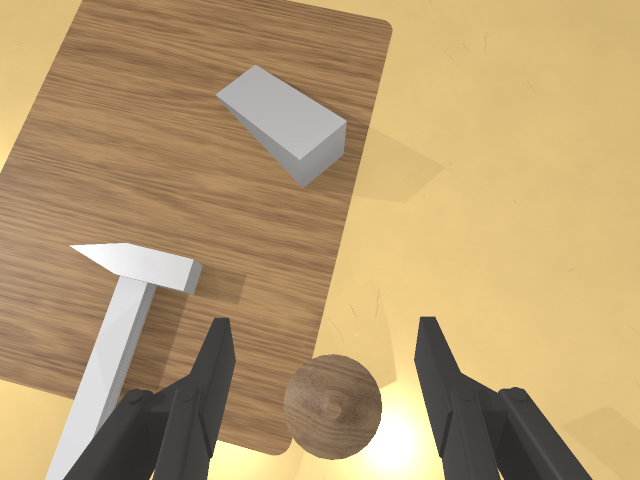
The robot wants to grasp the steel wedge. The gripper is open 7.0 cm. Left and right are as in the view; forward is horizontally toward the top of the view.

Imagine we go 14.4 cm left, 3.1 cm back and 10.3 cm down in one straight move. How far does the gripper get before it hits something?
All the way
